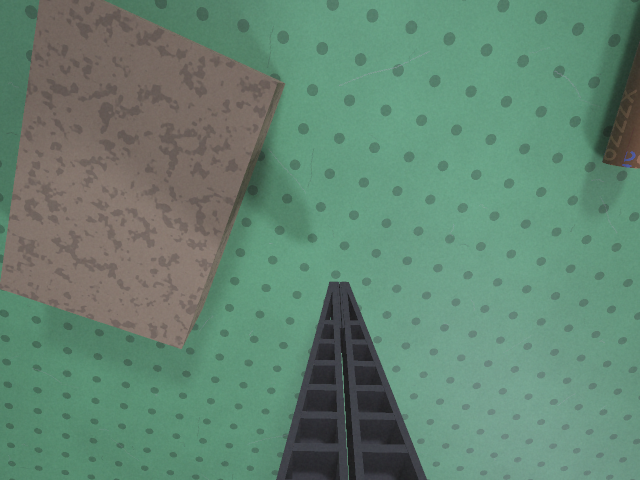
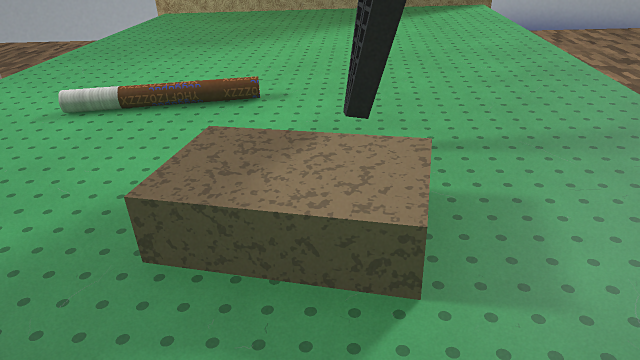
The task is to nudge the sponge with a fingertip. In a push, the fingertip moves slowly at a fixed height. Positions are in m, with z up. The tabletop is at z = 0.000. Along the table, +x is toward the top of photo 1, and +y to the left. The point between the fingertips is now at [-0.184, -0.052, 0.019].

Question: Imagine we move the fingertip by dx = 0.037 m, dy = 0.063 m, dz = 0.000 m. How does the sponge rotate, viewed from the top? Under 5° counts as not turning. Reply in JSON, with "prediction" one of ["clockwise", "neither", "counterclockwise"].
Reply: {"prediction": "neither"}

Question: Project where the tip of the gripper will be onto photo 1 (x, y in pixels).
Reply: [159, 201]

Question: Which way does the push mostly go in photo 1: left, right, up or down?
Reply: left

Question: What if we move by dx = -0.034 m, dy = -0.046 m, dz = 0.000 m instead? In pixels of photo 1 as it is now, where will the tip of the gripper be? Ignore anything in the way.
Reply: [445, 365]

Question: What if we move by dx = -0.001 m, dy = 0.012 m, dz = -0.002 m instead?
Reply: [306, 293]
